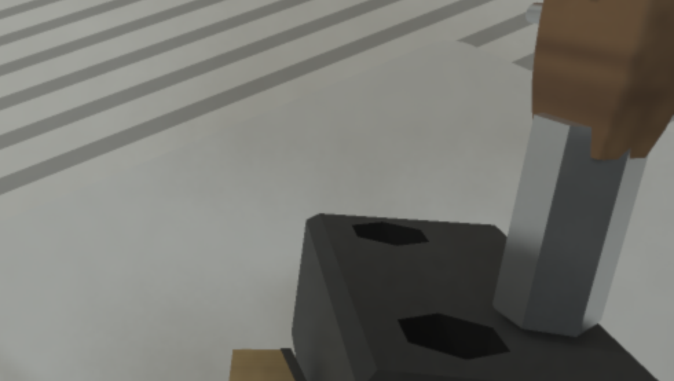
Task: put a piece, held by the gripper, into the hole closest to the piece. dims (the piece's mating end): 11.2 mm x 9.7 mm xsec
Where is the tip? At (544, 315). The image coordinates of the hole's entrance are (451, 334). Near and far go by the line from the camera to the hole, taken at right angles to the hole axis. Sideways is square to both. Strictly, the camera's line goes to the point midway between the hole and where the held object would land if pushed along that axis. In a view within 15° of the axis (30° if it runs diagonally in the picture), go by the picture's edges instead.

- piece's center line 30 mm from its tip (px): (611, 51)
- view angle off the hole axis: 67 deg
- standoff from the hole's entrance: 0.1 cm
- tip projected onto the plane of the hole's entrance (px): (542, 324)
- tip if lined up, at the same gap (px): (453, 325)
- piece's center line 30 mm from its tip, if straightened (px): (615, 50)

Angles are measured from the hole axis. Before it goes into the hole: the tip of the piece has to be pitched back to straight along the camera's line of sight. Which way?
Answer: Toward the lens

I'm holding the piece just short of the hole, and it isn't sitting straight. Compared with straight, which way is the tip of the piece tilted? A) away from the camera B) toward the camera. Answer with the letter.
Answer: A

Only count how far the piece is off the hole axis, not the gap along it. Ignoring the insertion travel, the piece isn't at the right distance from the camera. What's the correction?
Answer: Bring it closer to the camera.

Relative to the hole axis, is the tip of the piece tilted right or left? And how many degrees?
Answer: right, 1 deg

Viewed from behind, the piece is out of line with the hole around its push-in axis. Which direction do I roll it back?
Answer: Clockwise

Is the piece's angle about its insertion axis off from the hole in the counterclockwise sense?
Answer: Yes.
